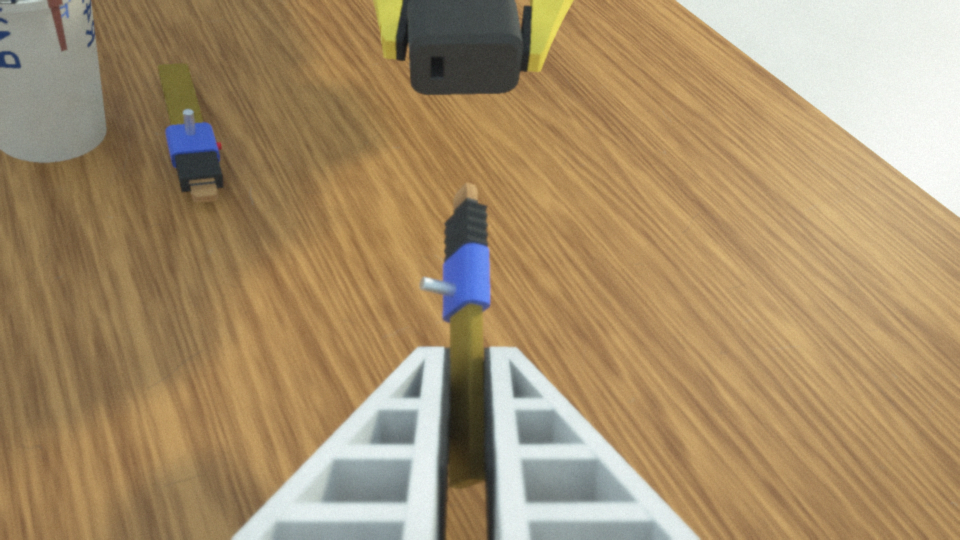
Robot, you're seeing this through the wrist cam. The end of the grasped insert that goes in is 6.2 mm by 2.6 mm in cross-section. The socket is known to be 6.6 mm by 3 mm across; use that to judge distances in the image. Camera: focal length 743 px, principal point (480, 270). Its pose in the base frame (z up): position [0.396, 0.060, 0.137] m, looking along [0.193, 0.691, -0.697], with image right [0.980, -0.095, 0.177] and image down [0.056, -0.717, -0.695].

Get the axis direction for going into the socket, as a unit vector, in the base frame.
[-0.03, 0.98, 0.20]
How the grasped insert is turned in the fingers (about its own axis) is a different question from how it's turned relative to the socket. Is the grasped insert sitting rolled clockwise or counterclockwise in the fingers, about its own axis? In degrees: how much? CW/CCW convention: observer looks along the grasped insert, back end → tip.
Clockwise, 28 degrees
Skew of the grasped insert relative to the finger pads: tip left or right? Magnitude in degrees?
Left, 1 degree
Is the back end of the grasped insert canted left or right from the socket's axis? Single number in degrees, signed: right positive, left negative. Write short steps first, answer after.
Tip at (465, 188)
50 mm back along its center line: (466, 413)
If it were straight, that would be at (485, 404)
The difference has a component of 19.5 px left
At about 5.41 px/mm, that's 19.5 / 5.41 = 3.6 mm
Its back end leans asin(3.6 / 50) = 4° that way, so its tip points right
Answer: -4
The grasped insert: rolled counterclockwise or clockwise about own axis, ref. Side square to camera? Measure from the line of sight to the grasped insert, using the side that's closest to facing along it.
Clockwise
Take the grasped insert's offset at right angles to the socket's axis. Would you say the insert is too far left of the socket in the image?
No
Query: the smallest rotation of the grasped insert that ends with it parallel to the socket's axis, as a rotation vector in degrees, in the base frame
[-6, -1, 3]
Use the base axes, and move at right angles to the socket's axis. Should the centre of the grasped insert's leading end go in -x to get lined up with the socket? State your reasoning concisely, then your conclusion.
Move right ≈ -4.0 mm, along [0.98, -0.02, 0.22]
Move away from the camera ≈ -2.8 mm, along [0.22, 0.21, -0.95]
x: -4.0 × 0.98 + -2.8 × 0.22 = -4.5 mm
Answer: Yes
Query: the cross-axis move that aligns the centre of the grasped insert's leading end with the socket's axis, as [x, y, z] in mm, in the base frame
[-4.5, -0.5, 1.8]
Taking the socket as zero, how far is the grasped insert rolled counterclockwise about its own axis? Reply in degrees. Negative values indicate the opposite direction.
-26
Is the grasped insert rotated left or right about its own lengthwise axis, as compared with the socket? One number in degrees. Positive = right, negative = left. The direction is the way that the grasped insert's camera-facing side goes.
26
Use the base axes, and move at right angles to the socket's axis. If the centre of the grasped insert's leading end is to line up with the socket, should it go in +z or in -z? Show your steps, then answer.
Move right ≈ -4.0 mm, along [0.98, -0.02, 0.22]
Move away from the camera ≈ -2.8 mm, along [0.22, 0.21, -0.95]
z: -4.0 × 0.22 + -2.8 × -0.95 = 1.8 mm
Answer: +z
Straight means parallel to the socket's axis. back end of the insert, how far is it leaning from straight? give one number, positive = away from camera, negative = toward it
+5°
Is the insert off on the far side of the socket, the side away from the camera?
Yes
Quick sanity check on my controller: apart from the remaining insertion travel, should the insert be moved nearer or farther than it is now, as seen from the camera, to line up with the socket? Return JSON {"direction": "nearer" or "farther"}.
{"direction": "nearer"}
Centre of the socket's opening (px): (437, 67)
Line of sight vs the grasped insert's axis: 57 degrees
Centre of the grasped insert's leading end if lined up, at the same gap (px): (446, 182)
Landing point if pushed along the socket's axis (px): (454, 75)
